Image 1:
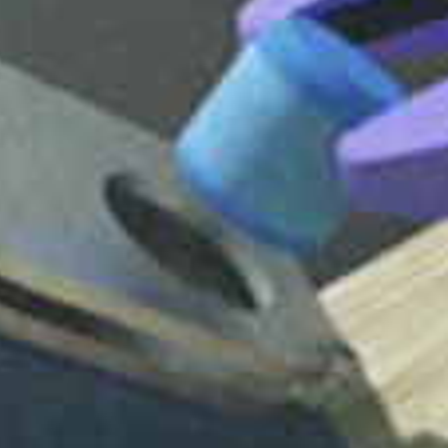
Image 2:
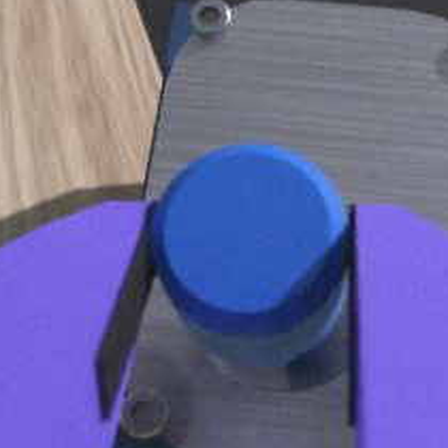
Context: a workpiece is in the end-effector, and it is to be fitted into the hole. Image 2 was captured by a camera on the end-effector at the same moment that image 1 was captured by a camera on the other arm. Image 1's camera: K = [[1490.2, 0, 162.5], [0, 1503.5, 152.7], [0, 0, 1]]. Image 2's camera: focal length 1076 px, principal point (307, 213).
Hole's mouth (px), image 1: (188, 239)
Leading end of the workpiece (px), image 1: (239, 204)
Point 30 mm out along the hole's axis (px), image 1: (316, 70)
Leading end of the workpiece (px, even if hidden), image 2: (260, 284)
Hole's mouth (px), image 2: (284, 294)
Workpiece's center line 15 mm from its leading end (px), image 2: (253, 254)
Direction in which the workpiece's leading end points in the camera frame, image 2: [0.02, 0.32, 0.95]
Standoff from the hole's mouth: 9 mm
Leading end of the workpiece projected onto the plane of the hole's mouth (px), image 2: (264, 301)
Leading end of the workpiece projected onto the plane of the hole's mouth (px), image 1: (201, 254)
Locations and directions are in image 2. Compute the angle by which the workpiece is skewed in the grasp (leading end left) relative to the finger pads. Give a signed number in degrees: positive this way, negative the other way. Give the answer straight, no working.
0
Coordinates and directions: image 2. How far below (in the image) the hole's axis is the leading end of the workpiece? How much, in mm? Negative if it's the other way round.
1
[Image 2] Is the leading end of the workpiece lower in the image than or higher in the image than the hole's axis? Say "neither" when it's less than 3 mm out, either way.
neither
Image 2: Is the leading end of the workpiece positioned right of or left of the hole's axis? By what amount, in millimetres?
Left, 3 mm
